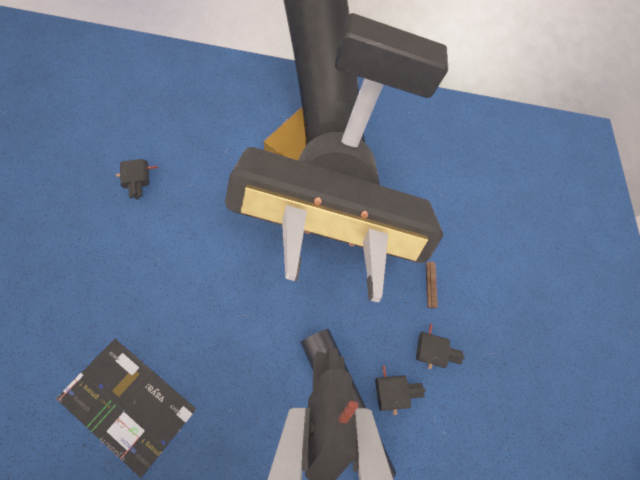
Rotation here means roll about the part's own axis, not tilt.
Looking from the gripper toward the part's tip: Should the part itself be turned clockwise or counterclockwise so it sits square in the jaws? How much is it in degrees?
Counterclockwise, 19 degrees
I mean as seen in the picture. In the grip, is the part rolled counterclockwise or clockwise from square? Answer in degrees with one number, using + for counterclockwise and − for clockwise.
-19
